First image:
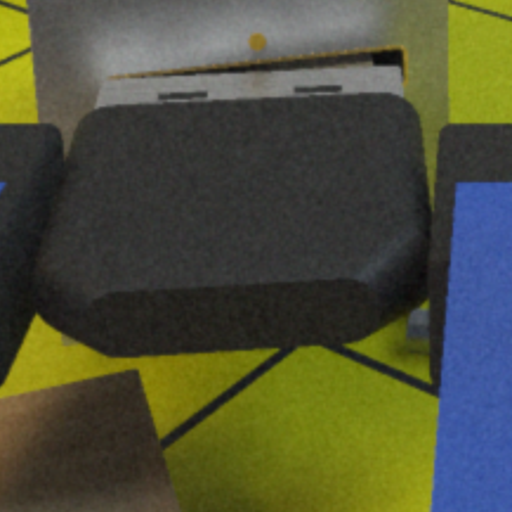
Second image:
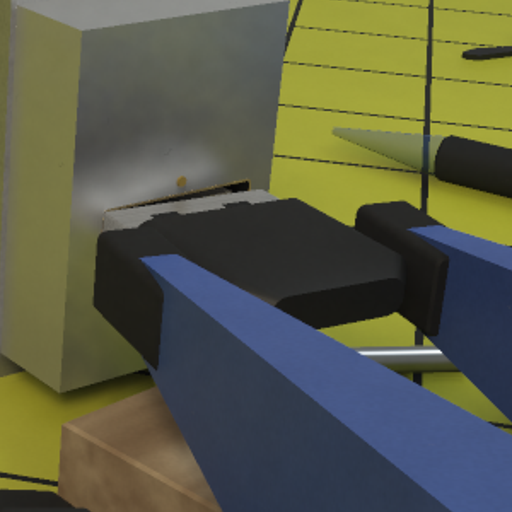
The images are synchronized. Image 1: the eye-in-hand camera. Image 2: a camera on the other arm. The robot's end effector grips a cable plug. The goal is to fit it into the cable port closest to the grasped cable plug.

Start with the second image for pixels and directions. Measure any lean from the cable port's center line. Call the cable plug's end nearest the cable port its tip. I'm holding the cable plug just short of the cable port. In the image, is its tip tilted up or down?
Up
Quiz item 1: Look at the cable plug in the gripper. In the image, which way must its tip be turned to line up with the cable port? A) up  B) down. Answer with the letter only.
B
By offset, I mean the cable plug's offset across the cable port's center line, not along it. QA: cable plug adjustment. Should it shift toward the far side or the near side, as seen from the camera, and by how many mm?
Far side, 1.0 mm
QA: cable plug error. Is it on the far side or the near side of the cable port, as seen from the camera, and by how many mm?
Near side, 1.0 mm
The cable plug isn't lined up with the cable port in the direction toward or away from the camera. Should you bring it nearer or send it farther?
Farther
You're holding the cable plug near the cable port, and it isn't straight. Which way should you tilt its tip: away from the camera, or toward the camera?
toward
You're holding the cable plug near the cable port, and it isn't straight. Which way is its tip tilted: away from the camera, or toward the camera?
away
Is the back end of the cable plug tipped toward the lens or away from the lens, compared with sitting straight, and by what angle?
Toward the lens, 8°
